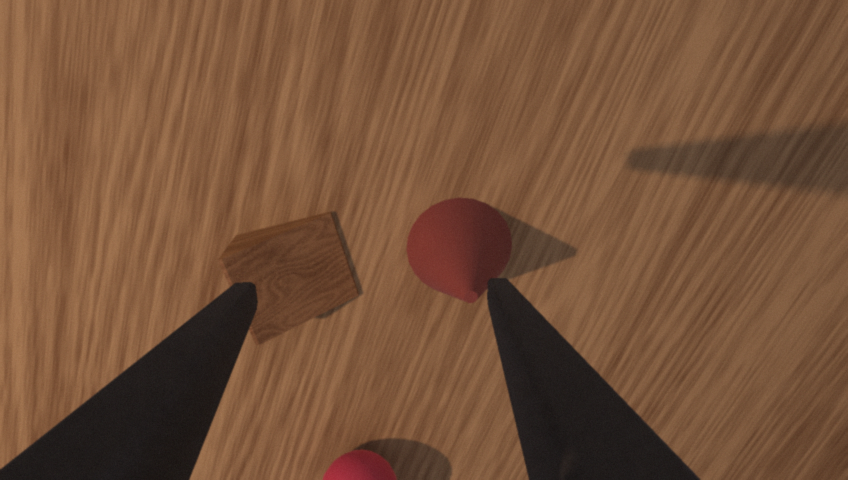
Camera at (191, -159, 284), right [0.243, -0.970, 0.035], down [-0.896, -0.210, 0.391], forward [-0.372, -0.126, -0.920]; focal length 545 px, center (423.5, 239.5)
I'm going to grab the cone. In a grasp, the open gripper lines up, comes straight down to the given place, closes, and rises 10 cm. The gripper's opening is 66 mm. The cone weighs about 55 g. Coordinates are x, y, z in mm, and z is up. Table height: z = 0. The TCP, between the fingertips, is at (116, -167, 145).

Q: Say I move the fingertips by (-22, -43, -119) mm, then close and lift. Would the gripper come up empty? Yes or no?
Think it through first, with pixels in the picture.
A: Open fingertips: (393, 234) and (522, 232)
Their height above the table: 26 mm
Way in: clear.
The fingers overlap it by 6 mm from their tips.
They only catch its edge, so the first finger pushes it aside.
Answer: Yes

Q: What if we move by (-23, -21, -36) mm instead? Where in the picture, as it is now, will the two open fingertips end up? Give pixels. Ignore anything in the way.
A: (331, 311) and (509, 308)

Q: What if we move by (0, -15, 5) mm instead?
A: (306, 312) and (539, 307)

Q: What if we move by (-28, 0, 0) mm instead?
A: (244, 373) and (461, 368)

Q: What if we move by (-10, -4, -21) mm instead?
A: (282, 291) and (483, 287)

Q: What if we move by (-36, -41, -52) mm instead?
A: (379, 329) and (540, 326)

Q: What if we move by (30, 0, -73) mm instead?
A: (313, 135) and (482, 134)

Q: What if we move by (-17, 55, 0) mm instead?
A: (54, 306) and (289, 301)

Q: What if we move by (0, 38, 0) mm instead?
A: (117, 266) and (357, 262)
